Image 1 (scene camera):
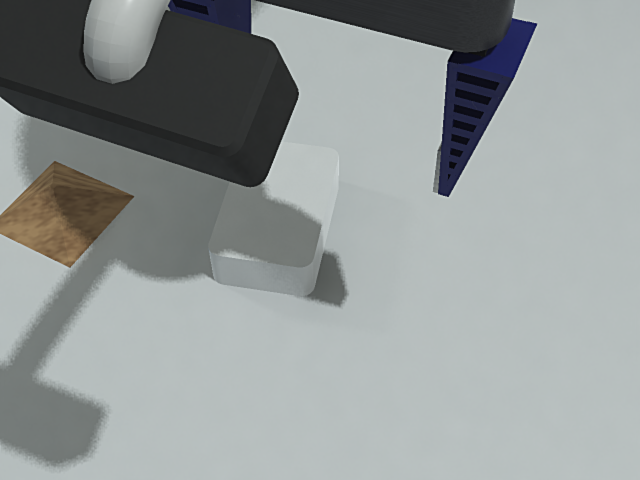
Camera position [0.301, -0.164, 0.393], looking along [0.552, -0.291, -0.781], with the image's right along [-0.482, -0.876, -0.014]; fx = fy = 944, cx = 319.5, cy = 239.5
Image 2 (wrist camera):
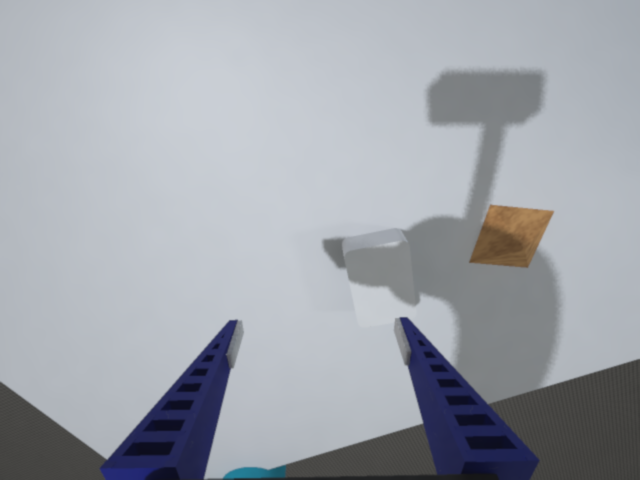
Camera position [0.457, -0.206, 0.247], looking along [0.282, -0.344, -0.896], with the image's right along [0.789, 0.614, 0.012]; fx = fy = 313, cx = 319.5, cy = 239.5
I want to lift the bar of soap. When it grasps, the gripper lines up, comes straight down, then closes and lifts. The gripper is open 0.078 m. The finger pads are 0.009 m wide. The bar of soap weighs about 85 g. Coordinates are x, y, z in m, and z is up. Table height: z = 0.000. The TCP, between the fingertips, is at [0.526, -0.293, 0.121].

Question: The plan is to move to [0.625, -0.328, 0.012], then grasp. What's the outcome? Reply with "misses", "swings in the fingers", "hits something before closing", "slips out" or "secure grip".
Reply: slips out

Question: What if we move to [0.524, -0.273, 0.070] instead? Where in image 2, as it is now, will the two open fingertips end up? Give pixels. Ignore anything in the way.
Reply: [275, 249] and [396, 248]

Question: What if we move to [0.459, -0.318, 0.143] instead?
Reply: [66, 324] and [251, 321]

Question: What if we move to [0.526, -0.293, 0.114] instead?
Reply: [246, 316] and [391, 314]

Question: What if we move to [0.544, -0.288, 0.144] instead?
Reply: [273, 371] and [441, 369]
